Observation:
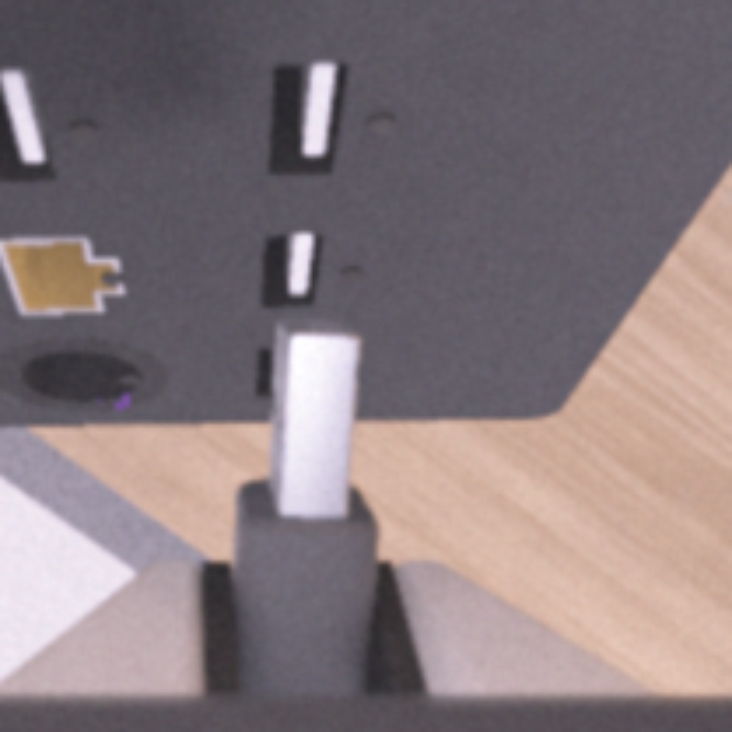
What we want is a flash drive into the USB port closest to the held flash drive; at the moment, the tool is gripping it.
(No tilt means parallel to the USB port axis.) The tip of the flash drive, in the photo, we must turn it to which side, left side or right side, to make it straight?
left

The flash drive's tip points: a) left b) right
b

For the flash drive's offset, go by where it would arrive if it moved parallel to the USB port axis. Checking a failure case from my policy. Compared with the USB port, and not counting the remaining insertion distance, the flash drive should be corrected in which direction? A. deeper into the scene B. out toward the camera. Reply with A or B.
B

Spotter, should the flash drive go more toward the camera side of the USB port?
Yes

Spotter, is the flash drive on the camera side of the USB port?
No

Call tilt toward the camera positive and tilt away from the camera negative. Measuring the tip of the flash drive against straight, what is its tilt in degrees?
+31°

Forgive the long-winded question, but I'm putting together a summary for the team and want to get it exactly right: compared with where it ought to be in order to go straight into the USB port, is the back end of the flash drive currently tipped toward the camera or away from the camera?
Away
